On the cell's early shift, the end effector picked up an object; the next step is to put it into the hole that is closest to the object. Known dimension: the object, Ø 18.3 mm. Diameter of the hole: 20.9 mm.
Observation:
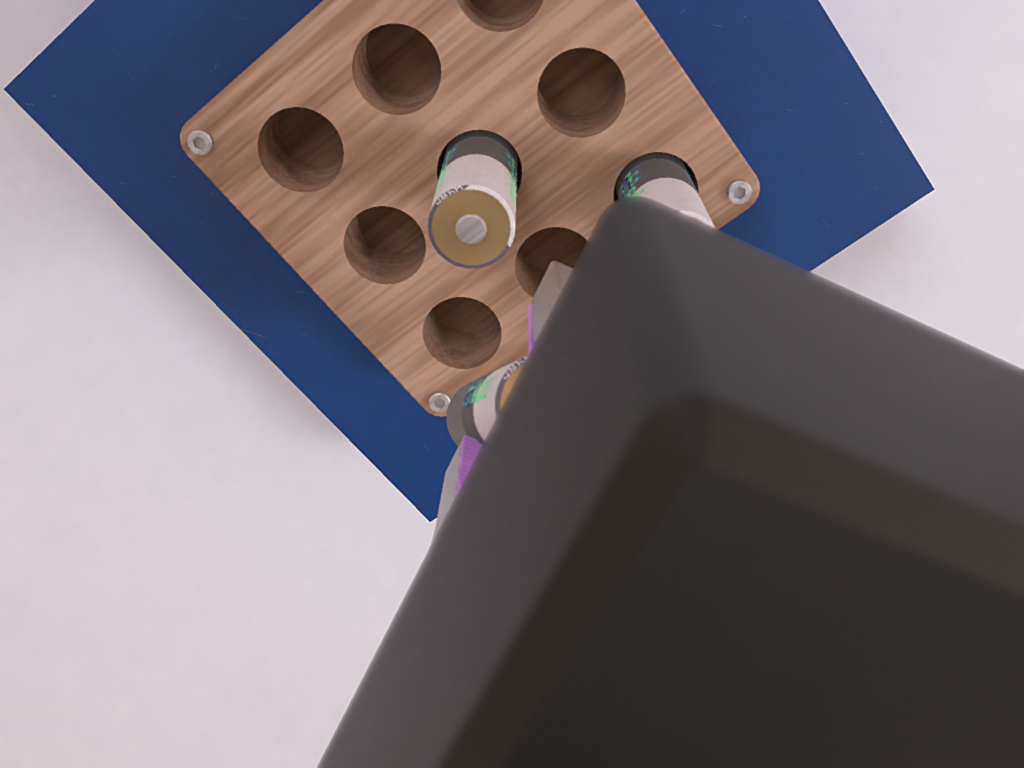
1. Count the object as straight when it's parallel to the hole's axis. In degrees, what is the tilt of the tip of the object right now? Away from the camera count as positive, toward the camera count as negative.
+32°
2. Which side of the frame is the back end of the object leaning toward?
Right
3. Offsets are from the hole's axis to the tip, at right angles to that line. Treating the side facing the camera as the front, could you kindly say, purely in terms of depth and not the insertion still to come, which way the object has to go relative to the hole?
Toward the front
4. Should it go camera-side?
Yes.
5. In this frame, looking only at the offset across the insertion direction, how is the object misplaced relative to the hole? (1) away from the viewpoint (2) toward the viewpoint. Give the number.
1
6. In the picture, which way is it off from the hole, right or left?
right
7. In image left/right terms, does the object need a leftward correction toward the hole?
Yes
